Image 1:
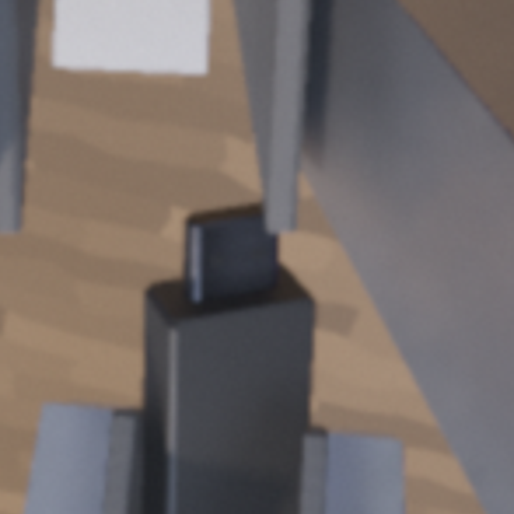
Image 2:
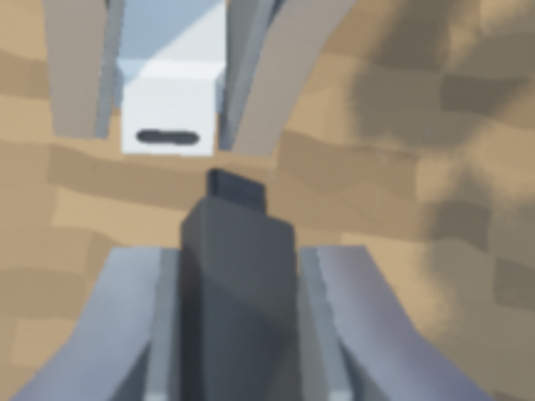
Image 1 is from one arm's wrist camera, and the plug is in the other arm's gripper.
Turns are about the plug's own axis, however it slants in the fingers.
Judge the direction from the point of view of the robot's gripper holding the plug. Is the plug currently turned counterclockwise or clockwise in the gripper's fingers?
clockwise
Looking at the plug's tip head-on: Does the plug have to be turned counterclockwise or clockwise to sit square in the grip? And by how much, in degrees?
clockwise, 28 deg
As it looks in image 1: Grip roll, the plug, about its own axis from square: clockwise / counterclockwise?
counterclockwise
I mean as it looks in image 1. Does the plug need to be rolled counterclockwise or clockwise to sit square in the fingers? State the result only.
clockwise
